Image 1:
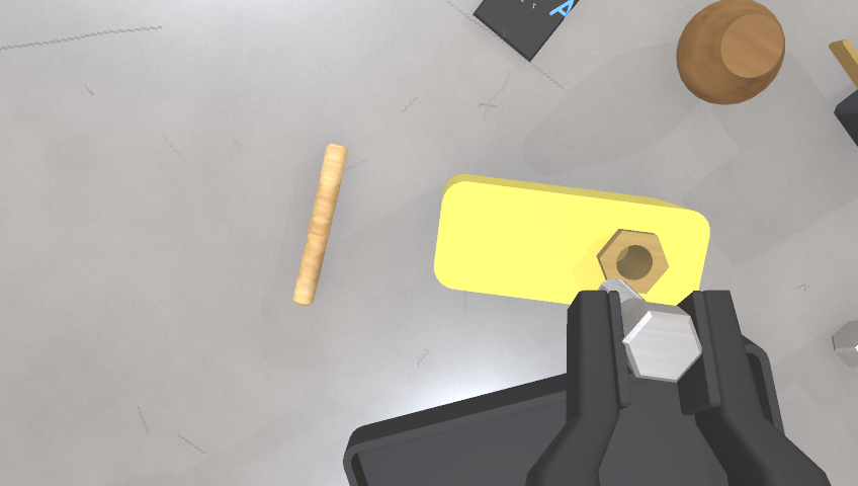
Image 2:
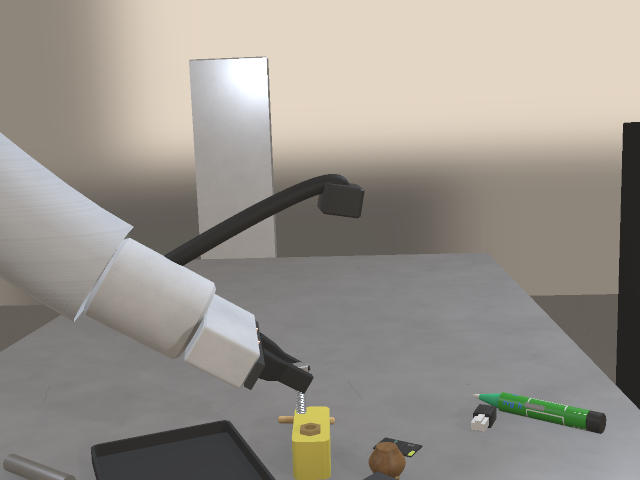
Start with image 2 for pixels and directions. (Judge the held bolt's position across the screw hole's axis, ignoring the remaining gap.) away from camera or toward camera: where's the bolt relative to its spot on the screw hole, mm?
away from camera, 6.7 mm
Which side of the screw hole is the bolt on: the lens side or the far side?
the far side
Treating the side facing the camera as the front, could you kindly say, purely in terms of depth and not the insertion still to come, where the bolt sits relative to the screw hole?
Behind it
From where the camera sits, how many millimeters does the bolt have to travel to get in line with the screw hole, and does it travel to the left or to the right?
6.2 mm, to the right
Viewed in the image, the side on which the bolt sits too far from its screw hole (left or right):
Left
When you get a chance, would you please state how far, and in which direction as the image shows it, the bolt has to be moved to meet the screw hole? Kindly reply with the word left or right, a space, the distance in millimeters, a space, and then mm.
right 6.2 mm
